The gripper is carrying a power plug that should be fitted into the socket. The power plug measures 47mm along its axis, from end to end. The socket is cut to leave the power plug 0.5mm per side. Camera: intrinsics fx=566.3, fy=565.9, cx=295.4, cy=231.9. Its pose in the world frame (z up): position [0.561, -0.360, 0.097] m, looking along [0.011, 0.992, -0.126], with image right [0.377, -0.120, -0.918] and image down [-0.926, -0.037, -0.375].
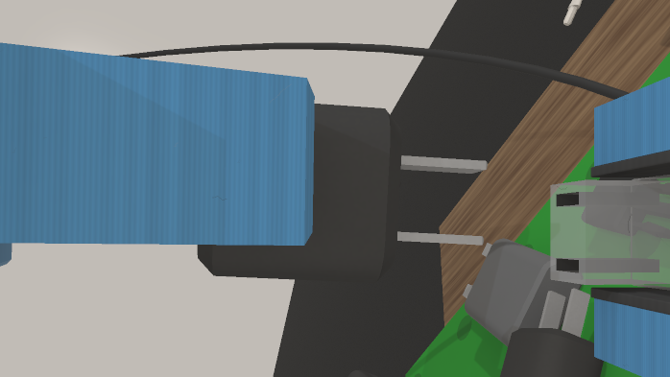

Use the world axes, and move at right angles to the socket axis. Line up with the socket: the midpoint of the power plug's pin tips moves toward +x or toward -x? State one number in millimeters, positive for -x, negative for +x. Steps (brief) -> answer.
Move toward the bottom of the picture ≈ 5.1 mm, along [-0.93, -0.01, -0.38]
Move further from the camera ≈ 7.7 mm, along [-0.01, 1.00, 0.00]
x: 5.1 × -0.93 + 7.7 × -0.01 = -4.8 mm
So: 4.8
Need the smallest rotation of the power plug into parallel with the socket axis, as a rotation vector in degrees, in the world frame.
[2, -3, 1]
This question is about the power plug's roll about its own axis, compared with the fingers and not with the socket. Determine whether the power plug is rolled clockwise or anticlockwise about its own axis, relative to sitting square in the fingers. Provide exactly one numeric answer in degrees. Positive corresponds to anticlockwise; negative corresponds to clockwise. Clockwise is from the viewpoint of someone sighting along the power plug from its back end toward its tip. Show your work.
Across its tip, its midline runs from (476, 244) to (480, 163)
Square in the fingers, that would run from (477, 244) to (480, 163)
So it's rolled about 1° clockwise
So: -1
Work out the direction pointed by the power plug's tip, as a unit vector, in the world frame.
[0.33, -0.04, -0.94]
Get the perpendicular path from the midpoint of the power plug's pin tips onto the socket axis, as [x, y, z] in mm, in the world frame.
[-4.8, 7.7, -2.0]
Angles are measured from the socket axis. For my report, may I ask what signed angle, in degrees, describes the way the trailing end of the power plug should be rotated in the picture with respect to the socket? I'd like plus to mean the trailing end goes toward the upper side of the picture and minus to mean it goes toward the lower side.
-3°
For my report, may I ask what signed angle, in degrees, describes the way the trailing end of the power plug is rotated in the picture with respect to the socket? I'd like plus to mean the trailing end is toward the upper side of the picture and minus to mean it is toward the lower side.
+3°
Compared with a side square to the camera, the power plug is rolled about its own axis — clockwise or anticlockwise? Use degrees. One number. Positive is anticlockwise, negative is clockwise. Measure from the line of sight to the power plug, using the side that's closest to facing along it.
4
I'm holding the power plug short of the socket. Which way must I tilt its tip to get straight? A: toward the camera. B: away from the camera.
B
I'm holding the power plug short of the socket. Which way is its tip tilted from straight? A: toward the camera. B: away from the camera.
A
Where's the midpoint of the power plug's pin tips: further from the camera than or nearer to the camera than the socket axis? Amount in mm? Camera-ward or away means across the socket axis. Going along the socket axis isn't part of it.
Nearer, 7.7 mm
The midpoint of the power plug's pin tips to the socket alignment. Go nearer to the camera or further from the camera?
Further
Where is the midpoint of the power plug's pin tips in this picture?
(478, 204)
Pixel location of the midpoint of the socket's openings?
(567, 232)
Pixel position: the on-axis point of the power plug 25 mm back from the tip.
(336, 195)
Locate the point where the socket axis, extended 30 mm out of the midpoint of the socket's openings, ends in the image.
(416, 232)
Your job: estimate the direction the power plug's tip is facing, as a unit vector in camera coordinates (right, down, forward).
[1.00, 0.05, 0.08]
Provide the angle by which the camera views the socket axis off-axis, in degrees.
57°
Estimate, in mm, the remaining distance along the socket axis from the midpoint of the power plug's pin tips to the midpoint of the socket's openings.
21.4 mm
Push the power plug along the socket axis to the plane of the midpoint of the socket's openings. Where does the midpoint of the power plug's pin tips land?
(593, 204)
